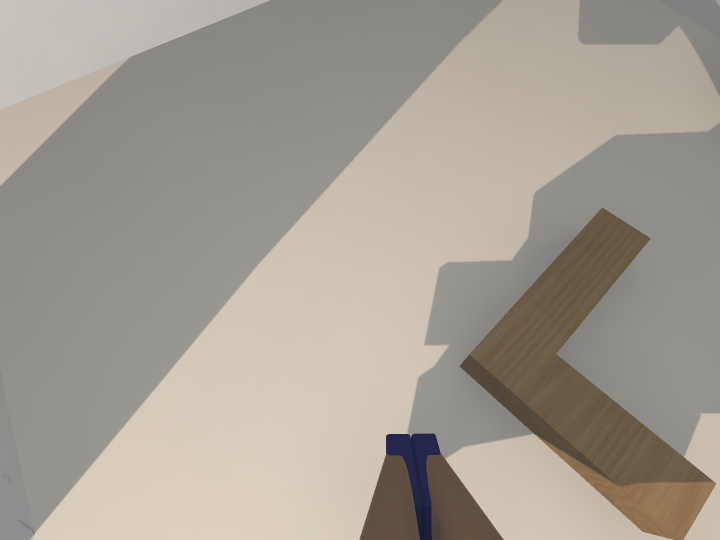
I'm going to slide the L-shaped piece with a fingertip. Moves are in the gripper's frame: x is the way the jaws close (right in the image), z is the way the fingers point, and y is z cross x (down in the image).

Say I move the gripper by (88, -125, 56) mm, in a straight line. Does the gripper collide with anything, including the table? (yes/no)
yes
